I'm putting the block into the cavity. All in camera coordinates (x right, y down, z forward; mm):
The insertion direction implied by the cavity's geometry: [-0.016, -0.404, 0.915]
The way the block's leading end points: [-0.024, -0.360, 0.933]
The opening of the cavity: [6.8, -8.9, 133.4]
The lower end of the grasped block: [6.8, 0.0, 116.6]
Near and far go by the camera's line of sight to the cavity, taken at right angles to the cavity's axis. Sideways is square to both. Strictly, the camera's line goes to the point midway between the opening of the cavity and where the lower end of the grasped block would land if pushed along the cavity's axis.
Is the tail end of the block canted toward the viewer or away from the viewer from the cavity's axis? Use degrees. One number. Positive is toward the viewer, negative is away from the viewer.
3
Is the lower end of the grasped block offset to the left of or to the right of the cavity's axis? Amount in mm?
left, 1 mm
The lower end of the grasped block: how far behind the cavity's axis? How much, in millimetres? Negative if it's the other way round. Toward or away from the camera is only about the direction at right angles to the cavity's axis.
1
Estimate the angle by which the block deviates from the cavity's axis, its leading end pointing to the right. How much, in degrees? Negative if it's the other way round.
-1
